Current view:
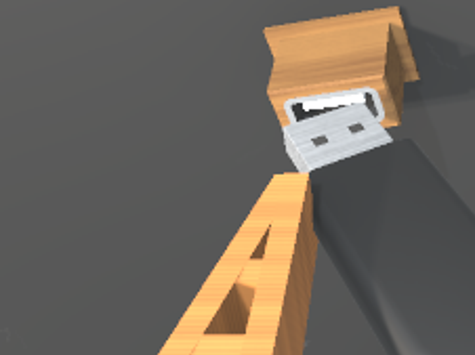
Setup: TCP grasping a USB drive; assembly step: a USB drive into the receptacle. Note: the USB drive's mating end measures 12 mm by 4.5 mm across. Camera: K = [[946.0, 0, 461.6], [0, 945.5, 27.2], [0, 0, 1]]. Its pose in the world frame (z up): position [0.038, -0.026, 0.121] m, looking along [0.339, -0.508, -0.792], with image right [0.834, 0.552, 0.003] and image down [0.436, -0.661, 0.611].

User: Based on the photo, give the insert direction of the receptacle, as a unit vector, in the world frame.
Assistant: [0.00, 0.00, -1.00]
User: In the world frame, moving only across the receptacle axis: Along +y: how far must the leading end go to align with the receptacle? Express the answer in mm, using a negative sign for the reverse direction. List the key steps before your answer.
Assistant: Move right ≈ 1.1 mm, along [0.93, 0.38, 0.00]
Move to the far side ≈ 5.7 mm, along [0.38, -0.93, 0.00]
y: 1.1 × 0.38 + 5.7 × -0.93 = -4.9 mm
Final answer: -4.9
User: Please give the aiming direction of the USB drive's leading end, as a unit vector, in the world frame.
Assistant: [-0.34, -0.35, -0.87]
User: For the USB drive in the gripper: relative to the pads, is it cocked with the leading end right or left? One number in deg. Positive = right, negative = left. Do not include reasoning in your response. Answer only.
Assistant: -29
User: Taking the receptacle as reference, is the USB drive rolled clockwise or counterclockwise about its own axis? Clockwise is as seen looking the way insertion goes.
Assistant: Clockwise
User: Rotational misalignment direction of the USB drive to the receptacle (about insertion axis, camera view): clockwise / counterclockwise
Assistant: clockwise
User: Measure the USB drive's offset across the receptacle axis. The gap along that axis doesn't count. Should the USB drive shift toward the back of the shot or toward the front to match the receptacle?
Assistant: Toward the back
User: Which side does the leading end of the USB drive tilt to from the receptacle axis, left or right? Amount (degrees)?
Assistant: 27° left
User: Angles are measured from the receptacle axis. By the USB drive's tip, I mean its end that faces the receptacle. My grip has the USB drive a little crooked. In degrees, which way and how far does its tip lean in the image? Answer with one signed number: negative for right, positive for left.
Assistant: 27°
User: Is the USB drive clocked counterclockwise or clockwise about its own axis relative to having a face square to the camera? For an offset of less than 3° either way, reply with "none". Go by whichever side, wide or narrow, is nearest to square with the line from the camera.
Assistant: Clockwise
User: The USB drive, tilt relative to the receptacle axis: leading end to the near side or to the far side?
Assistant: Far side
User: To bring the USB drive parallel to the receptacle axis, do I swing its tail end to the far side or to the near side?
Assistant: Far side
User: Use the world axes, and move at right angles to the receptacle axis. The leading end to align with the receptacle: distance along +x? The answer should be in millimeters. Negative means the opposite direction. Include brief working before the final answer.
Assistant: Move right ≈ 1.1 mm, along [0.93, 0.38, 0.00]
Move to the far side ≈ 5.7 mm, along [0.38, -0.93, 0.00]
x: 1.1 × 0.93 + 5.7 × 0.38 = 3.2 mm
Final answer: 3.2
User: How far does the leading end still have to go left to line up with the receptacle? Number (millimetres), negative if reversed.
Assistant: -1.1
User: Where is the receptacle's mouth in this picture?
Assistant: x=334, y=110
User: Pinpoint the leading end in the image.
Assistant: x=324, y=125
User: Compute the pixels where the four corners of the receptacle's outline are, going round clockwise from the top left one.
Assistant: x=289, y=104, x=370, y=91, x=379, y=116, x=299, y=128
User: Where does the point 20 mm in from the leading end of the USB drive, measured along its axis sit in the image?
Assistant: x=383, y=209
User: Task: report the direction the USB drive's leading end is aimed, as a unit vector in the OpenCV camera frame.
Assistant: [-0.48, -0.45, 0.75]
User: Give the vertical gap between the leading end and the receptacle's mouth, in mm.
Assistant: 9.4
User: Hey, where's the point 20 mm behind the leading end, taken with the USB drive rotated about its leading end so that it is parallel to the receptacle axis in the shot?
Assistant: x=306, y=236
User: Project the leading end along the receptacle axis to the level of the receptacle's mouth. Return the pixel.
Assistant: x=331, y=81
